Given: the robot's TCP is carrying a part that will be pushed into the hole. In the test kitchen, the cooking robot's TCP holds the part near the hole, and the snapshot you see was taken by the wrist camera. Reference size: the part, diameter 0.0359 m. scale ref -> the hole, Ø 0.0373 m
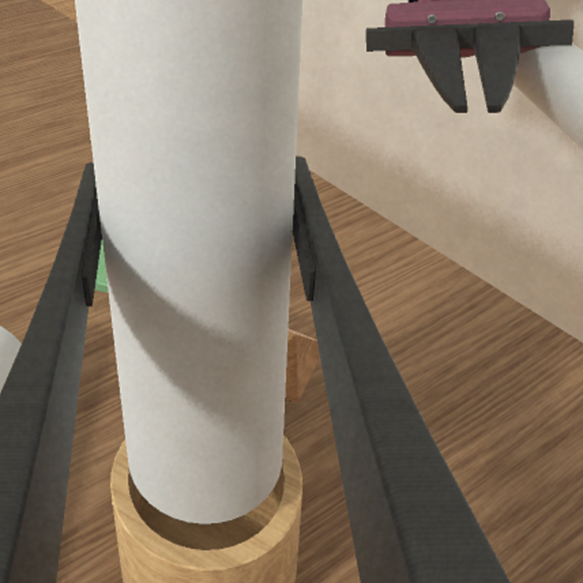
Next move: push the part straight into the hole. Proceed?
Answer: Yes. It's lined up and straight, so guide it straight in.

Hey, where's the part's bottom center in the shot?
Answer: [204, 450]

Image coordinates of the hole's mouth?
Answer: [205, 474]

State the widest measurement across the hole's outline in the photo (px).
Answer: 156 px

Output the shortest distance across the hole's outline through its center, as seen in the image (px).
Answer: 138 px

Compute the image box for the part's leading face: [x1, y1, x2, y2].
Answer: [128, 390, 282, 523]

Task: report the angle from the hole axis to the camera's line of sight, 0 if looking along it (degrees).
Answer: 36°

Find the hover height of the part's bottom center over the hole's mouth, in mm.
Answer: 8 mm

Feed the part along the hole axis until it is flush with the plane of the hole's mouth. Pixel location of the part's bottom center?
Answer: [205, 474]
